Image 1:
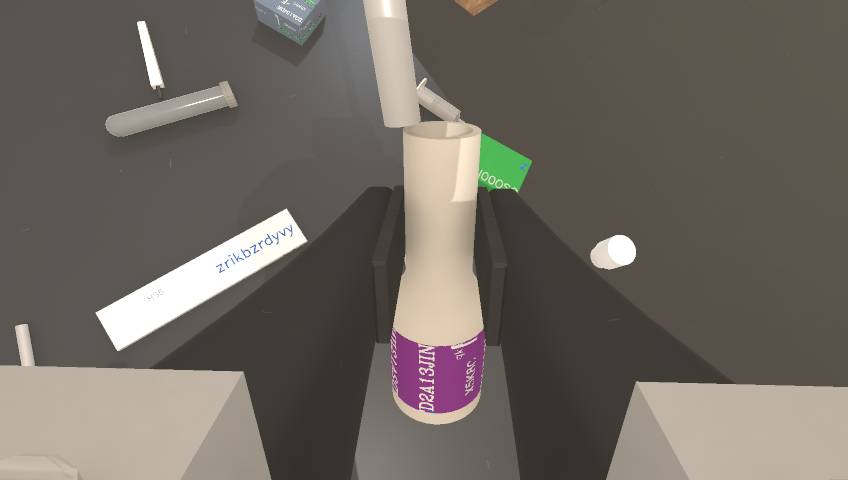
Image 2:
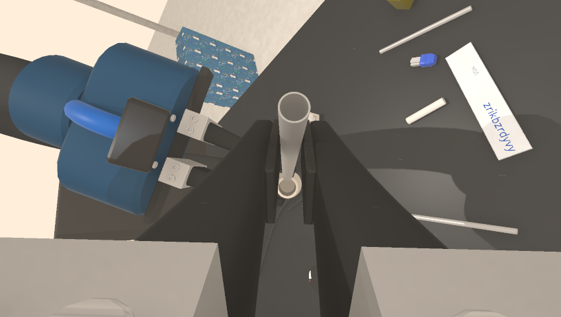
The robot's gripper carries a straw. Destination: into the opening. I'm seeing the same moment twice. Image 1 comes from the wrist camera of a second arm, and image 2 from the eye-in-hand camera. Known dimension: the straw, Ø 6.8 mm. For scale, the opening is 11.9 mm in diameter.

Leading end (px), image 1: [402, 122]
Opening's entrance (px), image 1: [442, 129]
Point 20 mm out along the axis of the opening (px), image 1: [444, 10]
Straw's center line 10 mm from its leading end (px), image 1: [393, 64]
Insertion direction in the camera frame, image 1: [-0.01, 0.88, 0.47]
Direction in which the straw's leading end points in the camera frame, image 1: [0.12, 0.86, 0.50]
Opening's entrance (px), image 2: [287, 187]
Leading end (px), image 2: [287, 176]
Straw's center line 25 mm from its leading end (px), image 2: [287, 171]
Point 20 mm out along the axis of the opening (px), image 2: [287, 189]
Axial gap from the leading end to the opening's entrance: 1.8 mm
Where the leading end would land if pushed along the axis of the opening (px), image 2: [287, 176]
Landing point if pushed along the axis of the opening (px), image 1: [402, 132]
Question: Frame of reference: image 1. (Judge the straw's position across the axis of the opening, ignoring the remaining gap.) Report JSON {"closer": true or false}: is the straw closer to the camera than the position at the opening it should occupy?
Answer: {"closer": true}
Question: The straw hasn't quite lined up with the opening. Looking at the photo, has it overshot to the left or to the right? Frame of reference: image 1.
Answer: It has overshot to the left.
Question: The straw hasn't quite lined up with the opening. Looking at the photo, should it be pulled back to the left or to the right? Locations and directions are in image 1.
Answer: It should be pulled back to the right.
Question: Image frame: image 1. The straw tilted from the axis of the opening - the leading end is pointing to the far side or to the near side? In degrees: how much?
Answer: Far side, 1.6 degrees
